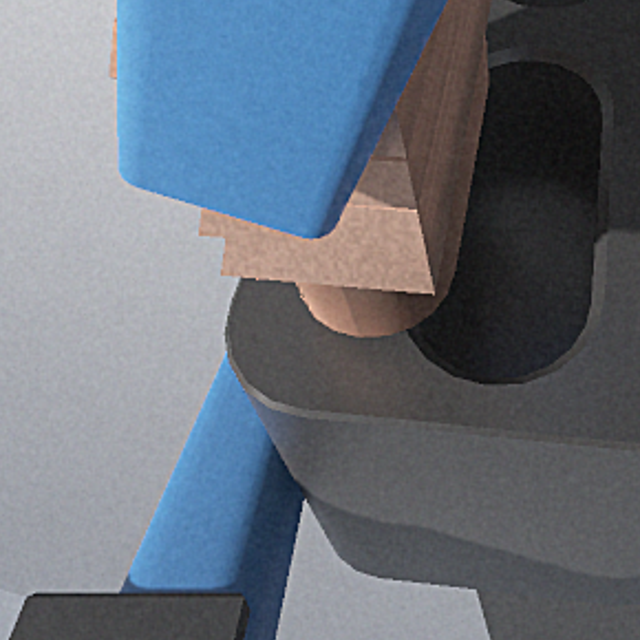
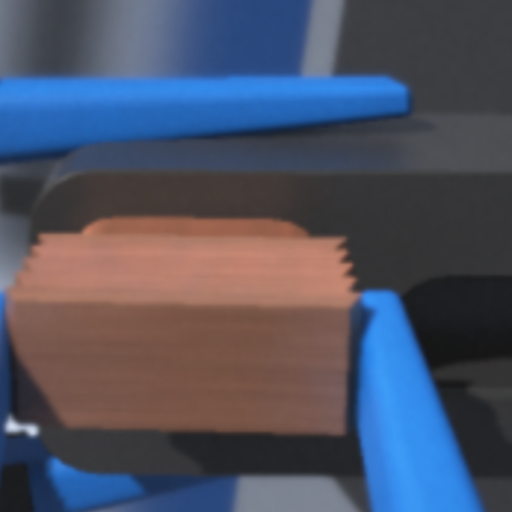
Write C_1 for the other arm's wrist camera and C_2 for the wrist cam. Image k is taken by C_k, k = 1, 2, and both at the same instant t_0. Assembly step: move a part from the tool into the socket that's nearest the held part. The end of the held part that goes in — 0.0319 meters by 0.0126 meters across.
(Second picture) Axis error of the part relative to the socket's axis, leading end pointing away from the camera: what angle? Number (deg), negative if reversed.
+0.1
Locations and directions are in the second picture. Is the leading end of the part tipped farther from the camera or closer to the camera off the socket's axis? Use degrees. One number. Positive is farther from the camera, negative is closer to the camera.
+0.1
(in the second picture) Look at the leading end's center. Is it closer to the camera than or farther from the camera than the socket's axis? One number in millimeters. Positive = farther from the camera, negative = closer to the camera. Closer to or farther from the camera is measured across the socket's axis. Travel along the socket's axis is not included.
-10
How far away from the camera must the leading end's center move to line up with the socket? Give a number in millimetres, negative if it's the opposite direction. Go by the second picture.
+10
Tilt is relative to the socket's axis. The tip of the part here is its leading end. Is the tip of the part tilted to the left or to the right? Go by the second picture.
The tip is tilted to the right.
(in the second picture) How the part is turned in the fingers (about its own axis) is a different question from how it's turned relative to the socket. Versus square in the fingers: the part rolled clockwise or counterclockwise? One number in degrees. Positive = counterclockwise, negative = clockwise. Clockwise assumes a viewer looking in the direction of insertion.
0.0
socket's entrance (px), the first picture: (515,188)
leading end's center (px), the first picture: (404,174)
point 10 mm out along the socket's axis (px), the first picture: (512,115)
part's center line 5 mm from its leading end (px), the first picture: (397,140)
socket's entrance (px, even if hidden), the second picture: (197,334)
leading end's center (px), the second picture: (195,264)
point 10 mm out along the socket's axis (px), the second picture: (196,363)
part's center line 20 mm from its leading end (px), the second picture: (187,317)
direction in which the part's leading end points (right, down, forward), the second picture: [0.06, -0.26, 0.96]
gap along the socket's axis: 1 mm
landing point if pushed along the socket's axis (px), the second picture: (195,261)
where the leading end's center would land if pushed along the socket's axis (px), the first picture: (406,182)
